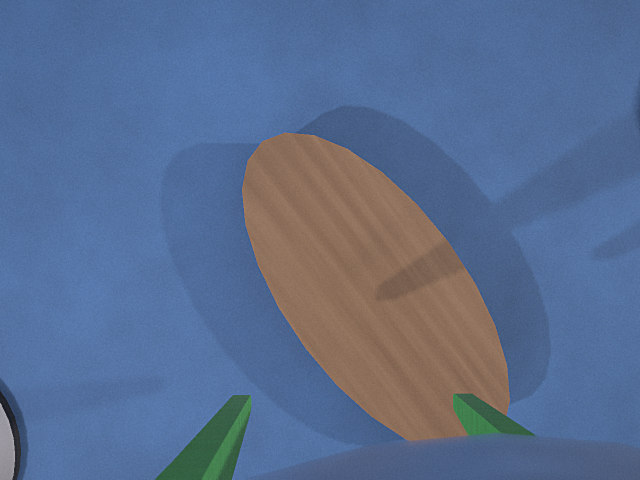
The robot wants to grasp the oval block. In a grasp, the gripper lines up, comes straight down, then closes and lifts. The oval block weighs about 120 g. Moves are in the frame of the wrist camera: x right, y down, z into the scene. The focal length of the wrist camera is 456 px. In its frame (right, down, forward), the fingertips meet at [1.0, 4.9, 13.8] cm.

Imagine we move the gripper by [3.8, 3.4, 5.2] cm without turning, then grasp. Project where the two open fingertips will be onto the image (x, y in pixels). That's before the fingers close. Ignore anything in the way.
[362, 439] and [508, 437]

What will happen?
A finger catches its edge, and pushes it aside.
